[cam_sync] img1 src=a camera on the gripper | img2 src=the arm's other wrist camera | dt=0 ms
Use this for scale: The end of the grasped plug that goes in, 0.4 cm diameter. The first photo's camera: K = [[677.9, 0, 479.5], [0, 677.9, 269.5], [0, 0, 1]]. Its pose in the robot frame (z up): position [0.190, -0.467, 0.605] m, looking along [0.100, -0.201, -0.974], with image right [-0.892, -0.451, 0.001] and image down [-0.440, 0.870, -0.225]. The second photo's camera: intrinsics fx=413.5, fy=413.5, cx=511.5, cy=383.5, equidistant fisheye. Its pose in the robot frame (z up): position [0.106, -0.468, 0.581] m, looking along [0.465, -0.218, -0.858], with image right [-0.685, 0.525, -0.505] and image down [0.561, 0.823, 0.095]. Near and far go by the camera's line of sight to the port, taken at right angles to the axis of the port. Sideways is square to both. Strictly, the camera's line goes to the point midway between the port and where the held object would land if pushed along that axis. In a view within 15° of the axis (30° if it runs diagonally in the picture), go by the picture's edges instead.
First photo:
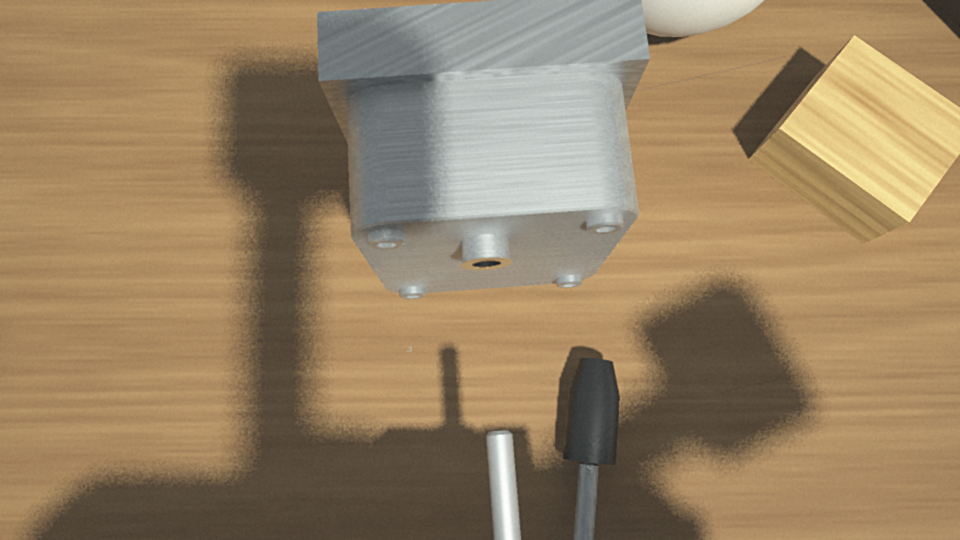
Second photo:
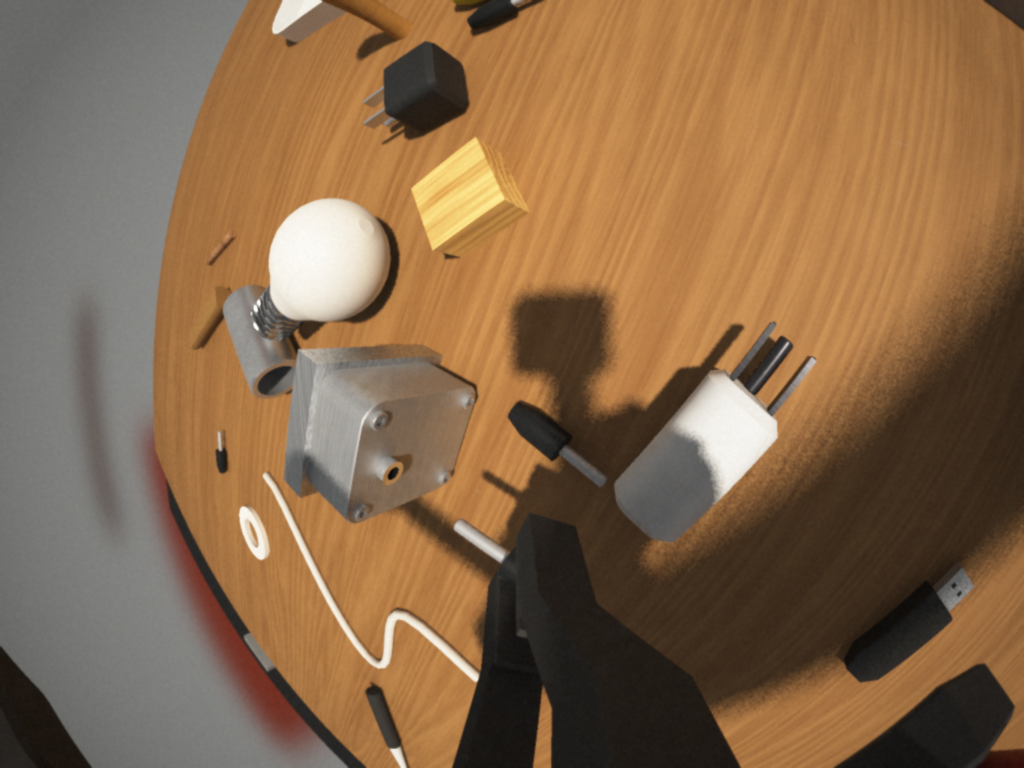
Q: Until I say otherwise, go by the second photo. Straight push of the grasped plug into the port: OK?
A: Yes. It's lined up and straight, so guide it straight in.
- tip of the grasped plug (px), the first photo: (498, 430)
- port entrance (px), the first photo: (486, 263)
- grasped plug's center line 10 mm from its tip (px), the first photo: (504, 499)
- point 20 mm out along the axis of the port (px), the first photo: (496, 389)
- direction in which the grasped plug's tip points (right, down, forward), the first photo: [-0.07, -0.97, 0.23]
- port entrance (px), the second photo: (393, 473)
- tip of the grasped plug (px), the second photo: (457, 523)
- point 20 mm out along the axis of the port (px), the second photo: (441, 510)
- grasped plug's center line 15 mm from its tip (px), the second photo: (500, 554)
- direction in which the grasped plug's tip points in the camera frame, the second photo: [-0.80, -0.42, 0.43]
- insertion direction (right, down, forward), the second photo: [-0.80, -0.42, 0.43]
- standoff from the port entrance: 26.2 mm
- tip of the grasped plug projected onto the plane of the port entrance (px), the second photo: (392, 474)
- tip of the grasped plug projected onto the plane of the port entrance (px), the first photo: (485, 263)
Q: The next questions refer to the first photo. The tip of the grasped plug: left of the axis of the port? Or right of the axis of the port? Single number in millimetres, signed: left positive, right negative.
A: +0.1
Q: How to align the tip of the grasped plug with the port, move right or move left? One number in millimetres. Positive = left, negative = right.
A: -0.1
